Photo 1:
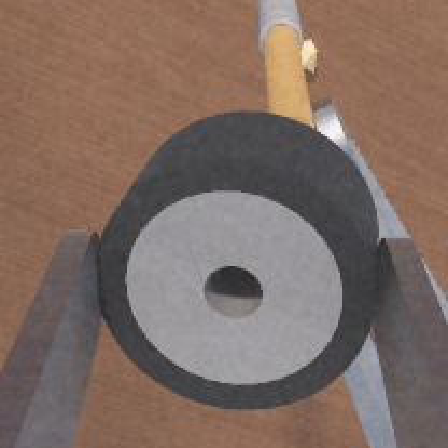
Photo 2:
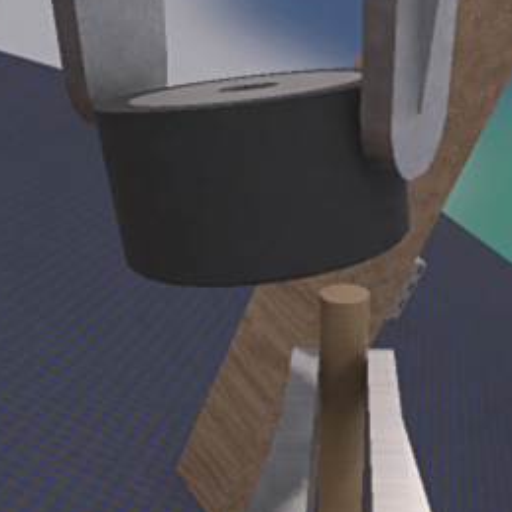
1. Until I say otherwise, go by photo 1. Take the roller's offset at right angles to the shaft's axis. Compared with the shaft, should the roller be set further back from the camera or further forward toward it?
Further forward

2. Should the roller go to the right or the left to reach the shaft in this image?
The right

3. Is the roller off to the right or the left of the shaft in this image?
The left

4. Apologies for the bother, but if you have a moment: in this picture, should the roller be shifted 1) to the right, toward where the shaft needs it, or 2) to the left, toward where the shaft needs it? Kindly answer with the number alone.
1

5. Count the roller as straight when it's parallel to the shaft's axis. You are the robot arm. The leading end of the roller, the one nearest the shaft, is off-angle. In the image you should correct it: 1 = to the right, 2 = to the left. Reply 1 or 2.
2
